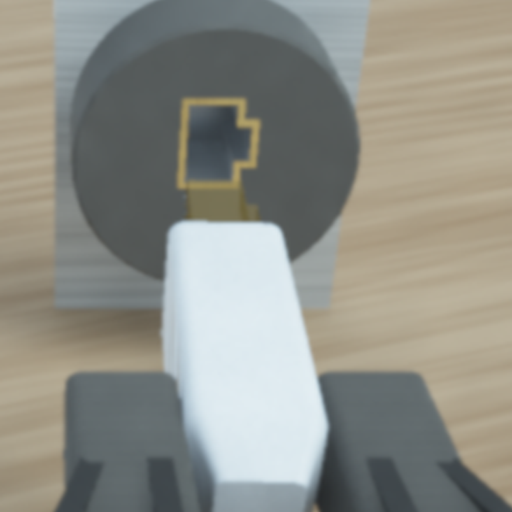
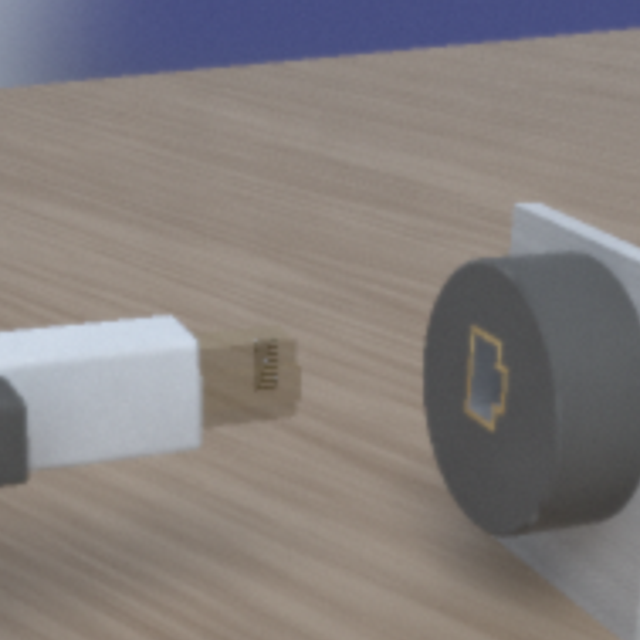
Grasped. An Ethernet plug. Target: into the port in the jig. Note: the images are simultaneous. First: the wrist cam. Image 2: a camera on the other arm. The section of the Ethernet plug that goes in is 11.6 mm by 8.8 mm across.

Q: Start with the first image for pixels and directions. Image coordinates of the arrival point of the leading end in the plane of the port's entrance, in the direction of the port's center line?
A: (188,124)
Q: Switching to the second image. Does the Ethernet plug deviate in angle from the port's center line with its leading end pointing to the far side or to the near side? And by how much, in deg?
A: Near side, 2°
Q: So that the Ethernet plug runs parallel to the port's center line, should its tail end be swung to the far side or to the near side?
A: Near side
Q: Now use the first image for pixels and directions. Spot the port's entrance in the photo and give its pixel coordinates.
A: (211,144)
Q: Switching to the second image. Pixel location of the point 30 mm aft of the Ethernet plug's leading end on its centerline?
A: (81,394)
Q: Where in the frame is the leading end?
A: (288,370)
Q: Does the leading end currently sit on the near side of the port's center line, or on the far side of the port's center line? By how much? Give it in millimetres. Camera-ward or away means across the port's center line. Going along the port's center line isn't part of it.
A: Far side, 2.2 mm
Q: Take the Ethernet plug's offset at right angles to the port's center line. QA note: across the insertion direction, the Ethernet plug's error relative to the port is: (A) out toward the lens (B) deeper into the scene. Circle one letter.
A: B
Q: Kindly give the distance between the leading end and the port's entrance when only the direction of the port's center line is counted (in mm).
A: 30.5 mm
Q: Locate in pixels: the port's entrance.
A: (483,378)
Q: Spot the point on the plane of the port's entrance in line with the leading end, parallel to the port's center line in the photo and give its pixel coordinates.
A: (473,351)
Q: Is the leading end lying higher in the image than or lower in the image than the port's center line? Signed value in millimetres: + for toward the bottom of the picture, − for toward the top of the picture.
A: -4.2
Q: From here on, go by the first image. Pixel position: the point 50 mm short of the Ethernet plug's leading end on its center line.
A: (249,479)
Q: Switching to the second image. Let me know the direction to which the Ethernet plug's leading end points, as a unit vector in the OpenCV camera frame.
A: [0.91, -0.17, 0.39]
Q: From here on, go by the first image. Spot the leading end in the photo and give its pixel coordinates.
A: (210,221)
